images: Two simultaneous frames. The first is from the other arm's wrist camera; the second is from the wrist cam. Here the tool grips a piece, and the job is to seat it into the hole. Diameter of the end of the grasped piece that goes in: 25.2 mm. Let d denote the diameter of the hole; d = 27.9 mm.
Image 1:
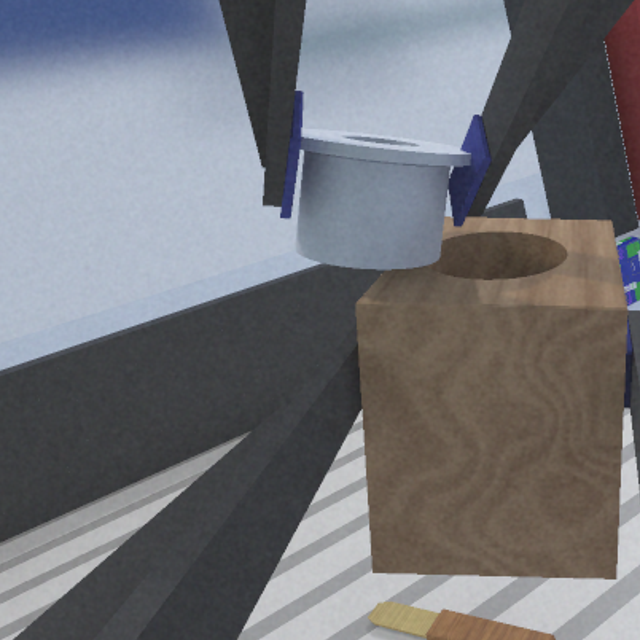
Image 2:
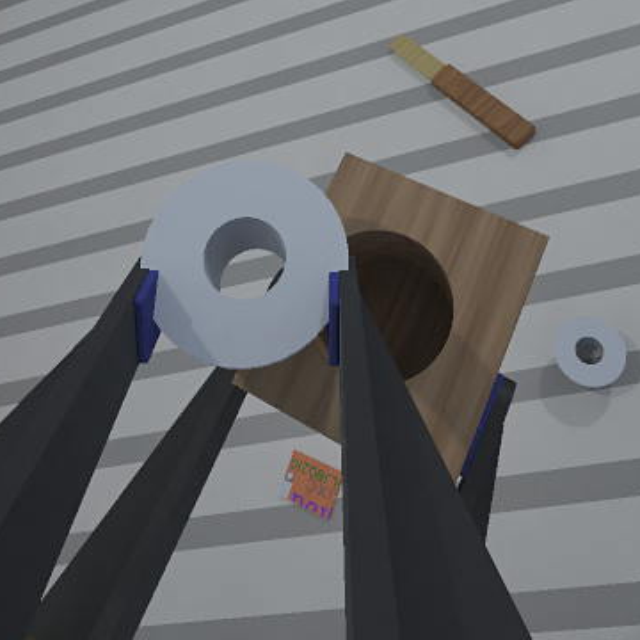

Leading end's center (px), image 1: (370, 250)
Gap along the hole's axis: 2.2 mm
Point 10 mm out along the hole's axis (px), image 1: (495, 203)
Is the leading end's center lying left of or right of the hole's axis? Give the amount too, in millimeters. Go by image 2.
22.8 mm left
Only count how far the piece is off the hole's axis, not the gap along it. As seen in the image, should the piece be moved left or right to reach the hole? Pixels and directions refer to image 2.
Right
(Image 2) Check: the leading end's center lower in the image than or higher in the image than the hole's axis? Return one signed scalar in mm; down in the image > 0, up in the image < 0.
-3.9
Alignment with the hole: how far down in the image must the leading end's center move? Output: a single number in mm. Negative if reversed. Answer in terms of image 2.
3.9
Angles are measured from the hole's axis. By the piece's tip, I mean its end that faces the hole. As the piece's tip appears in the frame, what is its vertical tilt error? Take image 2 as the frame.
Tip tilted down
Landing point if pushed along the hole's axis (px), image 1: (370, 262)
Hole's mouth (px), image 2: (377, 304)
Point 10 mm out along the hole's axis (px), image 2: (372, 296)
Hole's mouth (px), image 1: (495, 252)
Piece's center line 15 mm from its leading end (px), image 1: (378, 170)
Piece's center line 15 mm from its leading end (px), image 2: (247, 265)
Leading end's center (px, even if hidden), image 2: (255, 284)
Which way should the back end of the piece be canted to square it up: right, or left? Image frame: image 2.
It should be canted left.
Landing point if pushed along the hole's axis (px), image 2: (258, 286)
